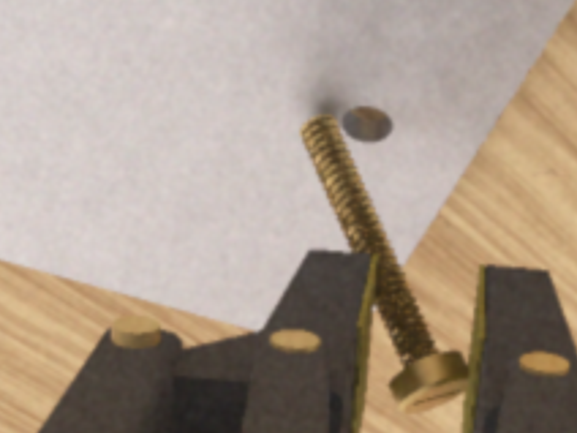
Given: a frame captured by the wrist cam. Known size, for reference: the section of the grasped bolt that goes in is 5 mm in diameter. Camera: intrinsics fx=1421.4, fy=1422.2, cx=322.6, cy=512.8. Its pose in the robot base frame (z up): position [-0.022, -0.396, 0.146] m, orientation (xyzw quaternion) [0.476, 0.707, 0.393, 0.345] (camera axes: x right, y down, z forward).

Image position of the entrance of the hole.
(367, 124)

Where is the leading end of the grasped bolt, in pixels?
(316, 124)

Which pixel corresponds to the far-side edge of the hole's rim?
(364, 142)

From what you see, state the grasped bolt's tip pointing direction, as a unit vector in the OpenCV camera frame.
[-0.38, -0.90, 0.21]

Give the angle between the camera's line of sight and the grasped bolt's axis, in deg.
63 deg

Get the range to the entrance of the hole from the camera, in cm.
18.1 cm

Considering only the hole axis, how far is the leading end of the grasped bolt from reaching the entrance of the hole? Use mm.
1 mm

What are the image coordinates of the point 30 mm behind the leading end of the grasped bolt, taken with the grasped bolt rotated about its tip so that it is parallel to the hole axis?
(285, 326)

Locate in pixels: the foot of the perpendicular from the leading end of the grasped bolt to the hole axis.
(366, 133)

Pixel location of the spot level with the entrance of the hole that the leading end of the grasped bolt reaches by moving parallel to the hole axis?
(317, 116)

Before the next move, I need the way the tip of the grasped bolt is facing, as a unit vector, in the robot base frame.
[-0.06, -0.52, -0.85]

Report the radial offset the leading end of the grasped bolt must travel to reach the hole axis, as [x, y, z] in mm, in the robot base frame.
[-1.3, 6.0, 0.0]

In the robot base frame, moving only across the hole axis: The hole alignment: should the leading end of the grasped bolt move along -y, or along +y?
+y

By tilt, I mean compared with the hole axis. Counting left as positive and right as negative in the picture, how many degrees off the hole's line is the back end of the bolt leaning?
-30°

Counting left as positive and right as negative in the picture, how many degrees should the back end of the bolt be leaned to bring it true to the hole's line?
30°

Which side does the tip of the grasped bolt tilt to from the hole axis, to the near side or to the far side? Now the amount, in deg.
Near side, 12 deg

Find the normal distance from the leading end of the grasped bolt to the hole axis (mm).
6 mm
